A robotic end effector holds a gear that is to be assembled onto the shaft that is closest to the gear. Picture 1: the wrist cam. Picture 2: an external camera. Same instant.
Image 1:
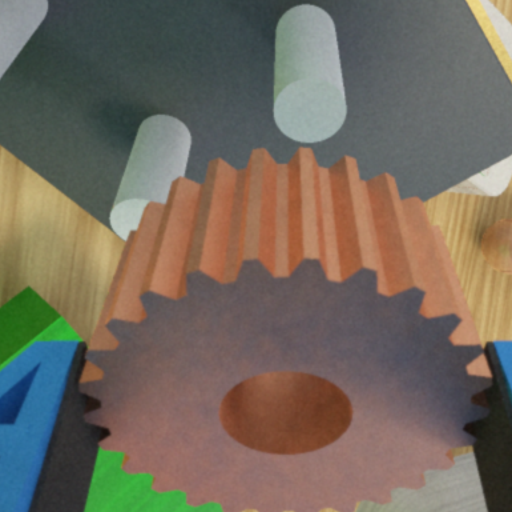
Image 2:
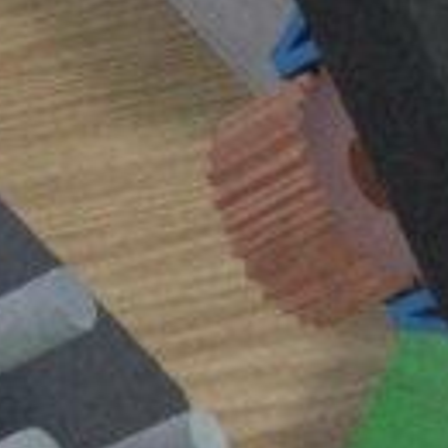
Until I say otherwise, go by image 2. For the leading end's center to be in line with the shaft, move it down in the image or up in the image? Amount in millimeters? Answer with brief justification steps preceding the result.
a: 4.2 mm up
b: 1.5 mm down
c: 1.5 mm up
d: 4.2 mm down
Leading end at (281, 220), shaft at (74, 298)
Gap along the axis ≈ 41.3 mm
Pushed straight on, it lands at (85, 318)
Its miss has a component of 23.2 px down in the image
Scale that way ≈ 5.49 px/mm
Offset = 23.2 / 5.49 = 4.2 mm
Answer: a

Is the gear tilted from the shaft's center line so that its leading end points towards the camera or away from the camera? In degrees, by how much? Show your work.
Leading end at (281, 220)
10 mm back along its center line: (331, 195)
If it were straight, that would be at (333, 194)
The difference has a component of 2.2 px towards the camera
At about 2.26 px/mm, that's 2.2 / 2.26 = 1.0 mm
Its rear end leans asin(1.0 / 10) = 6° that way, so its leading end points away from the camera
Answer: away, 6 degrees

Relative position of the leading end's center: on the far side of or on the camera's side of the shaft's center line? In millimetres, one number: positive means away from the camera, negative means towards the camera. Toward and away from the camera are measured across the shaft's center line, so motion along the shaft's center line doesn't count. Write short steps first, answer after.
Image 2: leading end at (281, 220), shaft at (74, 298)
Image 1: leading end at (285, 292), shaft at (309, 111)
Let g be the gap along the axis, d the offset away from image 2's camera, and s the offset downward in image 2
s ≈ 4.2 mm
In image 2 it looks 36.5 mm out along the axis: 0.88 g + 0.47 d = 36.5
In image 1 it looks 21.3 mm out along the axis: 0.51 g + 0.86 d + 0.01 s = 21.3
Solving: g = 41.4 mm, d = 0.2 mm
Answer: 0.2

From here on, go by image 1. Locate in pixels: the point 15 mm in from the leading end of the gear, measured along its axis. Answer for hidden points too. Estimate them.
(285, 391)

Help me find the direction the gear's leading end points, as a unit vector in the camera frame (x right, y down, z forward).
[0.00, -0.60, 0.80]

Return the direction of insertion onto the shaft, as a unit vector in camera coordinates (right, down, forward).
[0.00, -0.68, 0.73]

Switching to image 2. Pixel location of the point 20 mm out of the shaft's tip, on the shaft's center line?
(165, 251)

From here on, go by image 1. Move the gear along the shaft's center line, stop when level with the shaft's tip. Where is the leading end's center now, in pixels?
(285, 115)

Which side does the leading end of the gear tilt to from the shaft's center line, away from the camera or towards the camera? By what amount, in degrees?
away, 6 degrees

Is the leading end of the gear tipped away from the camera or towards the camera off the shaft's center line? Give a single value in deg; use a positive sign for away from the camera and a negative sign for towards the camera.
6
